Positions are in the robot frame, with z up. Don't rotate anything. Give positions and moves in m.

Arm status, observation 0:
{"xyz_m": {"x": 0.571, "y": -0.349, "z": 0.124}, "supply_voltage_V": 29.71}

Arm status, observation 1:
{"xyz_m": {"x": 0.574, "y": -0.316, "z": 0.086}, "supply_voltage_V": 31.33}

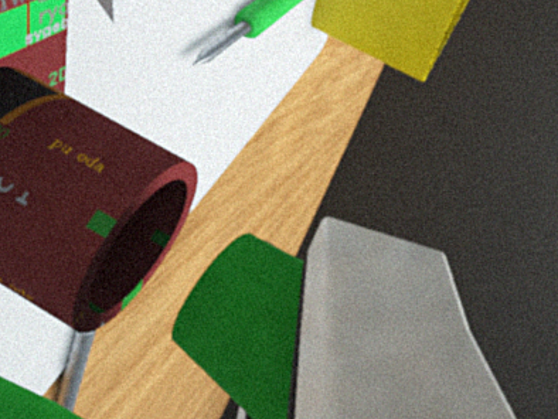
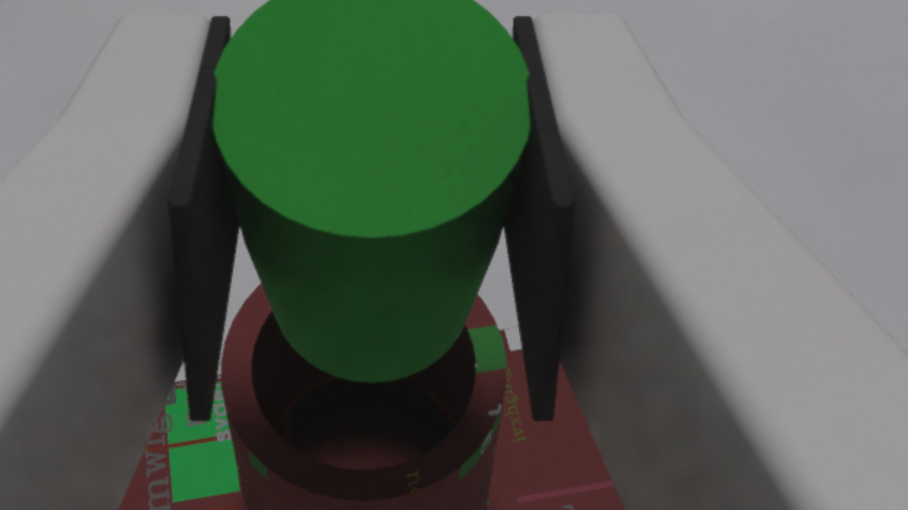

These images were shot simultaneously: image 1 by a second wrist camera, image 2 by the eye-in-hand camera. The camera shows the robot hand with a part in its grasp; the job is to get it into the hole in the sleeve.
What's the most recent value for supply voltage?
31.33 V

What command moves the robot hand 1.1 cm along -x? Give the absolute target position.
{"x": 0.563, "y": -0.316, "z": 0.086}
